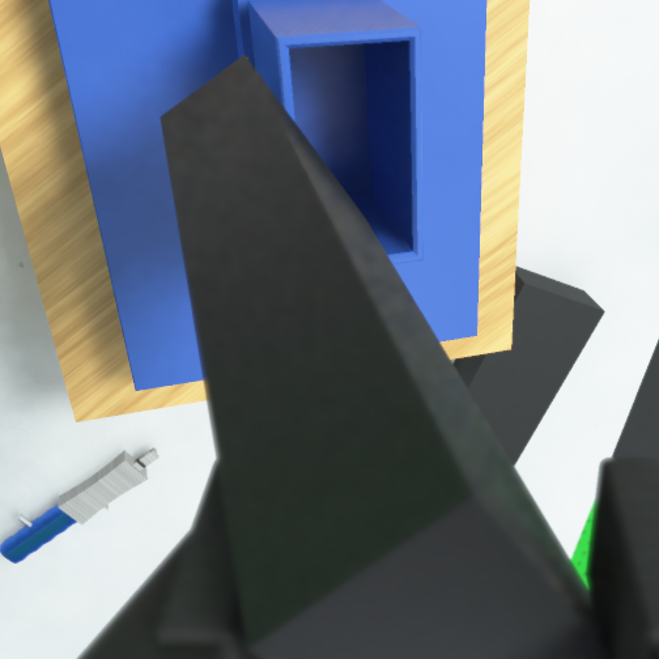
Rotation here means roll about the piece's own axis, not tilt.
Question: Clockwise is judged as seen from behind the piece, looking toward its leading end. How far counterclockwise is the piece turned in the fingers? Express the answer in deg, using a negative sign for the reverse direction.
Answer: 31
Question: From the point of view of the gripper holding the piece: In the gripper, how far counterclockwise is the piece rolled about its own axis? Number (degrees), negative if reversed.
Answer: 31
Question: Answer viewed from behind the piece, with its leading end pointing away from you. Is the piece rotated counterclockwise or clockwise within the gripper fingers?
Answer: Counterclockwise
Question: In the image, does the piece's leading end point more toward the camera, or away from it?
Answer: Away
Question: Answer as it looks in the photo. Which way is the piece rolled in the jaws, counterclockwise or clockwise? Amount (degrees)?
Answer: Counterclockwise, 31 deg
